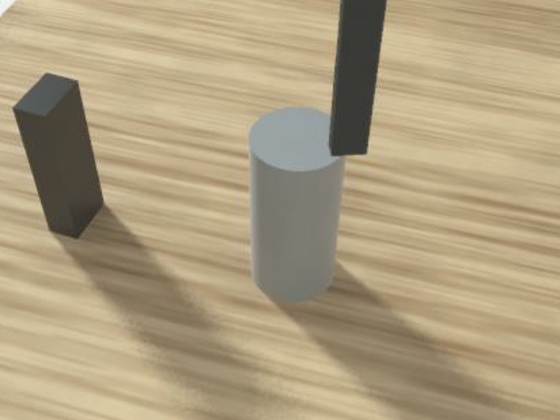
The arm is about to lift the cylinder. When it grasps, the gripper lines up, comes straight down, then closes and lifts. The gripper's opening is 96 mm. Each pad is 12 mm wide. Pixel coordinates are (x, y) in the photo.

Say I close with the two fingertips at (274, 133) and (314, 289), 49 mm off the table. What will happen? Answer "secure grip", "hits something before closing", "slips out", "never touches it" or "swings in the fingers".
secure grip
